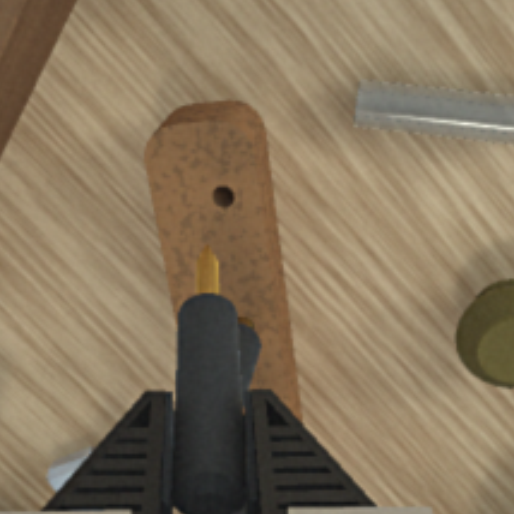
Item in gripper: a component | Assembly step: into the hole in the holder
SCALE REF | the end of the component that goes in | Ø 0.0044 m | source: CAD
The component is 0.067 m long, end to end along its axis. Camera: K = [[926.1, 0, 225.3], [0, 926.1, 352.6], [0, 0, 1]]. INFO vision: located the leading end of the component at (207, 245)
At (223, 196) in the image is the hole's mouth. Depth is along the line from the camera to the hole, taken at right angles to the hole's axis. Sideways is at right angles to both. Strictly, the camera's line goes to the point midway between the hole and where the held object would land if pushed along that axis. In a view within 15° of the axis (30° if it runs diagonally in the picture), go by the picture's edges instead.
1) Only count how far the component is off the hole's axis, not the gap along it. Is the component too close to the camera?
No.
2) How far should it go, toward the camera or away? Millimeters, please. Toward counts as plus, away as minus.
+3.8 mm
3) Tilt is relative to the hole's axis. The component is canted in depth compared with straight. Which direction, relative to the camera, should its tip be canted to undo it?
Away from the camera
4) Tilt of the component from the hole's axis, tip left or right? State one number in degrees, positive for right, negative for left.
-15
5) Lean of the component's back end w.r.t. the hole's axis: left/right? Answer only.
right
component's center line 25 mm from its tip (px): (207, 324)
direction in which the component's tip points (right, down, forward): [-0.02, -0.64, 0.77]
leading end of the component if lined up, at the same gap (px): (207, 226)
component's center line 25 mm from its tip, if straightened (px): (178, 302)
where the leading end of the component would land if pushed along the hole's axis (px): (222, 215)
